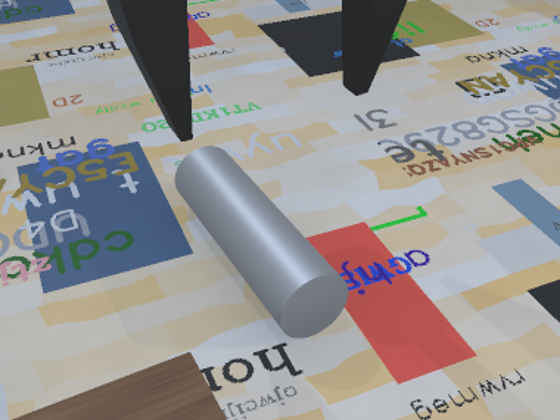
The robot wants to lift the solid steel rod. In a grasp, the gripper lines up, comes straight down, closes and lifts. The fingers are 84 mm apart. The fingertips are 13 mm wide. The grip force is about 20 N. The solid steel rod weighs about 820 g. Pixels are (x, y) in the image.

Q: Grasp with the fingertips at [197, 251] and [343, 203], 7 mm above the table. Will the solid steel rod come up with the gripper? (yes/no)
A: yes
